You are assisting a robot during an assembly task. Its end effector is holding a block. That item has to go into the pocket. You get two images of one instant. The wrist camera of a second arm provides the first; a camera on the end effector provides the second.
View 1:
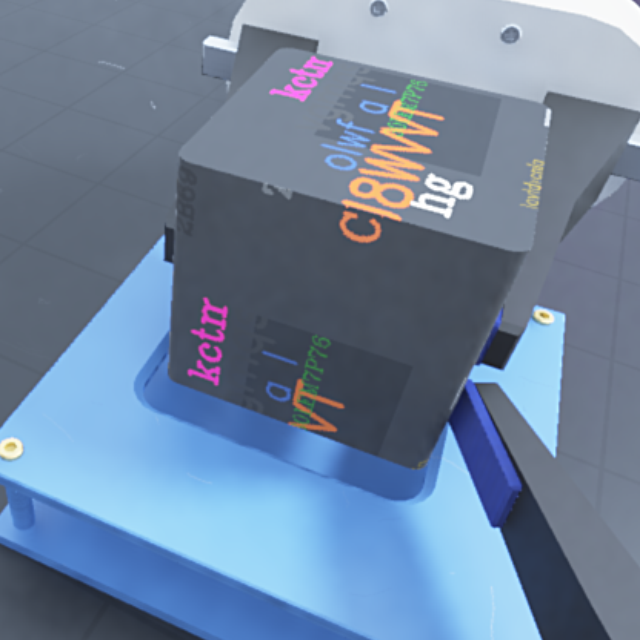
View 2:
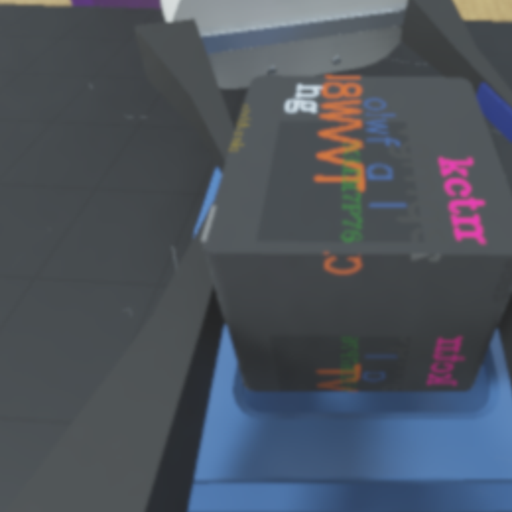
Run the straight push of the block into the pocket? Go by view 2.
Yes. It's lined up and straight, so slide it straight in.
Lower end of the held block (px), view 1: (324, 339)
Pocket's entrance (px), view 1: (311, 352)
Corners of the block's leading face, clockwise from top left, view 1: (252, 242), (464, 306), (424, 474), (162, 378)
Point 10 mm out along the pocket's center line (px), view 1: (320, 321)
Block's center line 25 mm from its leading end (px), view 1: (347, 251)
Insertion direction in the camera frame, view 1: [-0.06, 0.72, 0.69]
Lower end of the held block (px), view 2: (358, 287)
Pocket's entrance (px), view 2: (364, 294)
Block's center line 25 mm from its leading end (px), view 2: (360, 229)
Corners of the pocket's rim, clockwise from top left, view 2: (271, 212), (453, 213), (497, 409), (236, 410)
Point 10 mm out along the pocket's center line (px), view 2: (365, 273)
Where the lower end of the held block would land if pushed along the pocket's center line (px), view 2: (357, 296)
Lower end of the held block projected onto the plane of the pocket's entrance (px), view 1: (320, 353)
